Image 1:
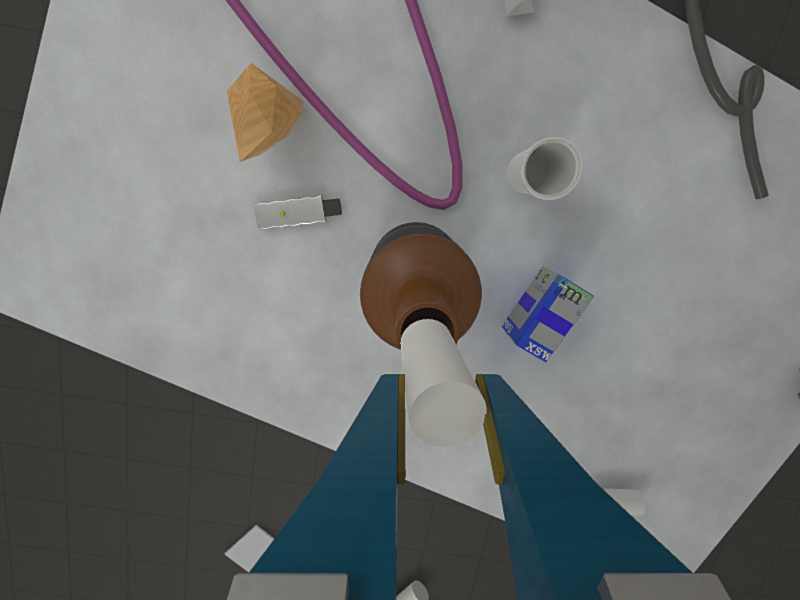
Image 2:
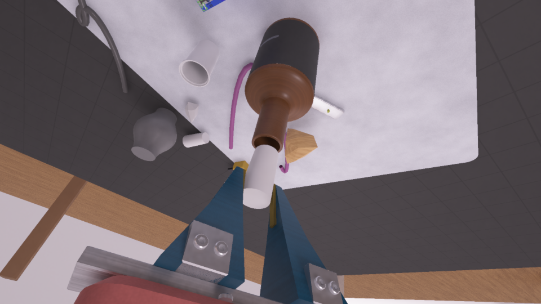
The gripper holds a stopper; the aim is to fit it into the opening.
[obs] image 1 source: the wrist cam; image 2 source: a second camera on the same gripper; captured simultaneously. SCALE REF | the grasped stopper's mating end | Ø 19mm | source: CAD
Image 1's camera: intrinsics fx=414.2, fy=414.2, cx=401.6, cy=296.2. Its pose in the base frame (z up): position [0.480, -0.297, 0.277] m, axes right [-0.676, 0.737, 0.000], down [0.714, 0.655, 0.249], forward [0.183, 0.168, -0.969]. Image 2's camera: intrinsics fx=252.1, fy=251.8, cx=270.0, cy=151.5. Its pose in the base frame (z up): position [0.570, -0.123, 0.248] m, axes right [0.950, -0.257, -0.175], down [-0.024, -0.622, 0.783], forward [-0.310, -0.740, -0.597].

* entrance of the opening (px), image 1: (427, 333)
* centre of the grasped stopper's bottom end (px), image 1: (426, 342)
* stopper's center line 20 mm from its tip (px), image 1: (435, 373)
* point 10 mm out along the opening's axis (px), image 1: (429, 343)
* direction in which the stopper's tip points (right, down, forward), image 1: [-0.09, -0.37, 0.92]
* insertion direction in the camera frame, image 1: [0.00, -0.25, 0.97]
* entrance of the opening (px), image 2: (266, 145)
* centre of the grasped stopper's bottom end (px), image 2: (266, 154)
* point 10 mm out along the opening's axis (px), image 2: (264, 156)
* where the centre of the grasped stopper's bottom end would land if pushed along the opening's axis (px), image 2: (268, 145)
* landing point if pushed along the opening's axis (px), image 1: (424, 334)

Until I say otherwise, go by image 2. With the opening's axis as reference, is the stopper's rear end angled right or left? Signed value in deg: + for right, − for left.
-2

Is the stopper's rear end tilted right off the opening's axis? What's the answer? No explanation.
no

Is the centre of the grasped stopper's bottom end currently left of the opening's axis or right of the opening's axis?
right

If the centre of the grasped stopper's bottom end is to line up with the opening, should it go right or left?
left

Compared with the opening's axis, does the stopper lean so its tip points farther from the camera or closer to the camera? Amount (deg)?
9° farther

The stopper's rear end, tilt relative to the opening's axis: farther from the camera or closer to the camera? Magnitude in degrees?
9° closer

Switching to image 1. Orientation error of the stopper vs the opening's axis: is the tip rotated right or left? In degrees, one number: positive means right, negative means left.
-4

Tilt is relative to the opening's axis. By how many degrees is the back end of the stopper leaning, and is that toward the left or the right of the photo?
4°, toward the right.
